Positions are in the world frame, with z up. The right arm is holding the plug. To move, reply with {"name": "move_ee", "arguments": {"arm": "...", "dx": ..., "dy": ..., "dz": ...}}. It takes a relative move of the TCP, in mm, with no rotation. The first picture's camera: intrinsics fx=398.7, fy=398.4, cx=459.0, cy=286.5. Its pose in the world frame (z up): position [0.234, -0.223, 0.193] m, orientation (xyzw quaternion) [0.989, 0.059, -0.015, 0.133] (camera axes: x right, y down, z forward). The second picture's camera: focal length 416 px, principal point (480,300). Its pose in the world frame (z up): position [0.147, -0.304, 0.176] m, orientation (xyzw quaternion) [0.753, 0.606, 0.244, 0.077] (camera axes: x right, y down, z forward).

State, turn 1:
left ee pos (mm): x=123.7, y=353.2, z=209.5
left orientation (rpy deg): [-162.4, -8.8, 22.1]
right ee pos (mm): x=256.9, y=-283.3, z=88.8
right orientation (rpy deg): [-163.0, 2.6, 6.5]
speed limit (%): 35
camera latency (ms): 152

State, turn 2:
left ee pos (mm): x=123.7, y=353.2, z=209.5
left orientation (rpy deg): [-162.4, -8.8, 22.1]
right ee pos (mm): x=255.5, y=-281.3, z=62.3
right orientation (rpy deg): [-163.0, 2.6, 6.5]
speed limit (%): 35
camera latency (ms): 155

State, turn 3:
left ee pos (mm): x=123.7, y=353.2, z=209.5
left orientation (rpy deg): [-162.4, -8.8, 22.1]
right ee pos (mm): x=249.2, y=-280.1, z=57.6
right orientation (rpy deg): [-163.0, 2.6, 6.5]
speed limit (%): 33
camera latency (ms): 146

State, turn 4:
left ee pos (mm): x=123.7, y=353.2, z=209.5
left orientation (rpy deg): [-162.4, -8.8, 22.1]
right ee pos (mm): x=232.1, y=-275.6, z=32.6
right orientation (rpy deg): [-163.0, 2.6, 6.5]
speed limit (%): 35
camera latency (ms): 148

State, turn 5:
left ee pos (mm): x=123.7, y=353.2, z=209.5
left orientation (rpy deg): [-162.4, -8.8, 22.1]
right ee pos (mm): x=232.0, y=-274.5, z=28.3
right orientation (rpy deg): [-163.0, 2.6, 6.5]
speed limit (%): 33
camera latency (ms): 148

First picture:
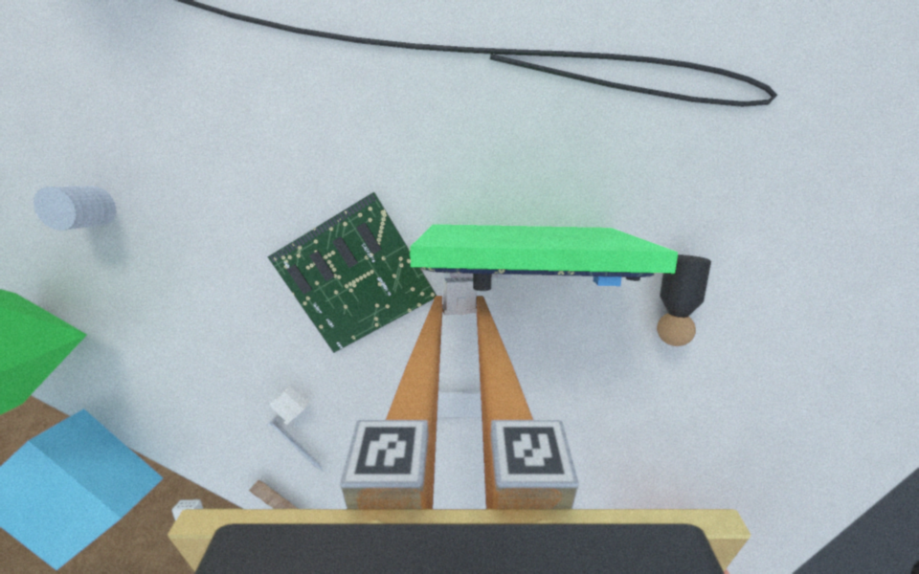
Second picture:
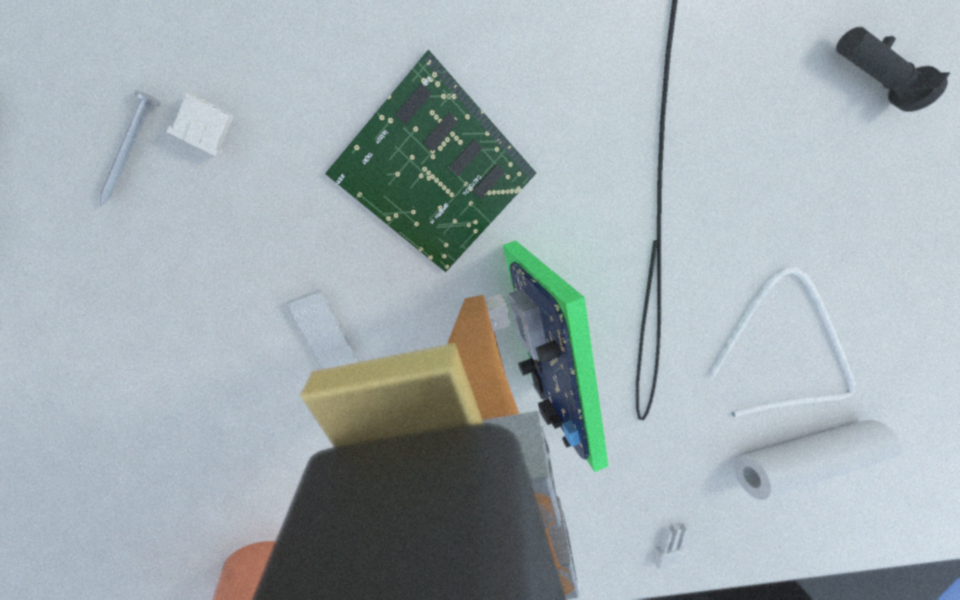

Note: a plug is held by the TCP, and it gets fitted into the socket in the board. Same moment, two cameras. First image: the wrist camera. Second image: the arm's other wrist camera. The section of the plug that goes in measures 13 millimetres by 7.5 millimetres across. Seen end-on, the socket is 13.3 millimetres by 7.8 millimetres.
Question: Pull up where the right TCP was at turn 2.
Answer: x=255.5, y=-281.3, z=62.3
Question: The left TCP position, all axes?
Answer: x=123.7, y=353.2, z=209.5
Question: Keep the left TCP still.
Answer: {"name": "move_ee", "arguments": {"arm": "left", "dx": 0.0, "dy": 0.0, "dz": 0.0}}
